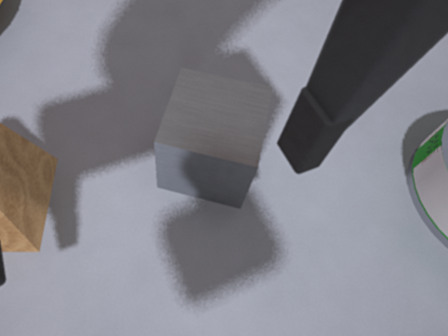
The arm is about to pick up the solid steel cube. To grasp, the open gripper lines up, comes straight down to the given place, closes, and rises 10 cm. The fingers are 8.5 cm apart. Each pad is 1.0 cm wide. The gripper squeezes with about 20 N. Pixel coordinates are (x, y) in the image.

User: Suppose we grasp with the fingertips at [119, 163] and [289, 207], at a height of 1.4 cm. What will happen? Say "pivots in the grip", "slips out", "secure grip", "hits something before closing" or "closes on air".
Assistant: secure grip
